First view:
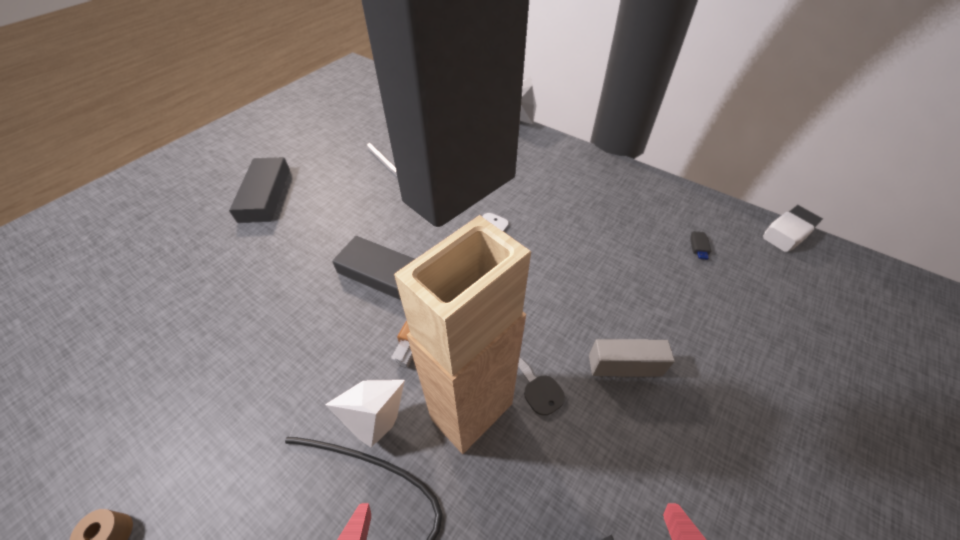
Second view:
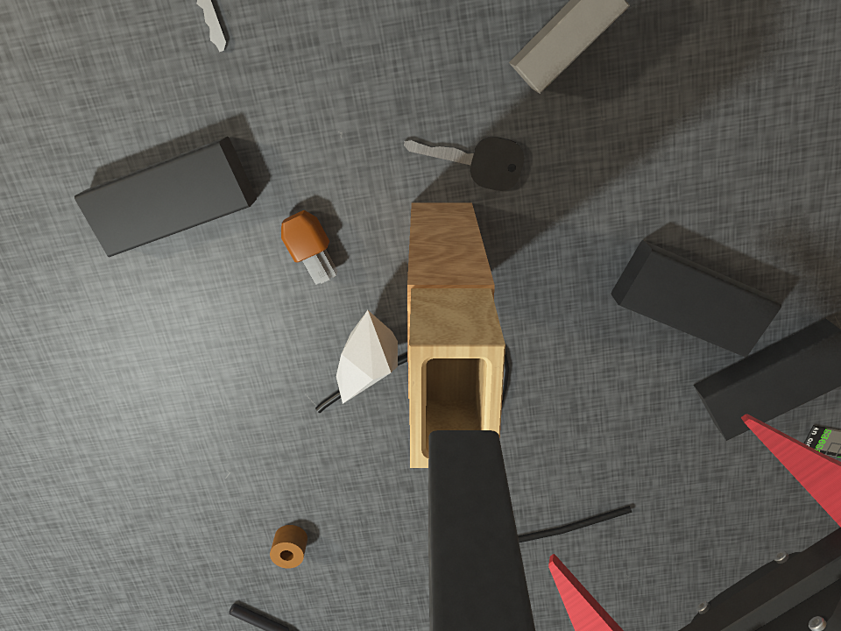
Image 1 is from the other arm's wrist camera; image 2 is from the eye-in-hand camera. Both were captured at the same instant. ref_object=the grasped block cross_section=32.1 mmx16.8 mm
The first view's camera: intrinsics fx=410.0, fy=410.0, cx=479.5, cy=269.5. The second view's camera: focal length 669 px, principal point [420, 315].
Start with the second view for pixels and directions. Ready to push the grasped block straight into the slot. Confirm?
Yes. It's lined up and straight, so push it straight in.
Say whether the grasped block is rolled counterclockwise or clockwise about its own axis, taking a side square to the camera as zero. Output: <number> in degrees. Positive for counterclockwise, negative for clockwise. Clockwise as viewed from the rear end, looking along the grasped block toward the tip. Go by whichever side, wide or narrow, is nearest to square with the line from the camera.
-6
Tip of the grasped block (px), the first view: [460, 186]
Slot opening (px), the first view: [464, 261]
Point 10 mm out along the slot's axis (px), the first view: [463, 243]
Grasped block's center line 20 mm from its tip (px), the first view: [456, 126]
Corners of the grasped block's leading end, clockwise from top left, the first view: [399, 199], [479, 151], [518, 175], [437, 229]
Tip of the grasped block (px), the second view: [462, 485]
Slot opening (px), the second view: [455, 409]
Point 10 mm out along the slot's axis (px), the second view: [457, 429]
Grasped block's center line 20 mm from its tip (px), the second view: [467, 543]
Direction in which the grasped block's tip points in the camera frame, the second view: [0.00, -0.41, 0.91]
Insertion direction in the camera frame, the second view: [0.00, -0.41, 0.91]
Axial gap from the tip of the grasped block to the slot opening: 35 mm
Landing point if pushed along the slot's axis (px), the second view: [455, 409]
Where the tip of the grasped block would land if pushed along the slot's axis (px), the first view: [464, 262]
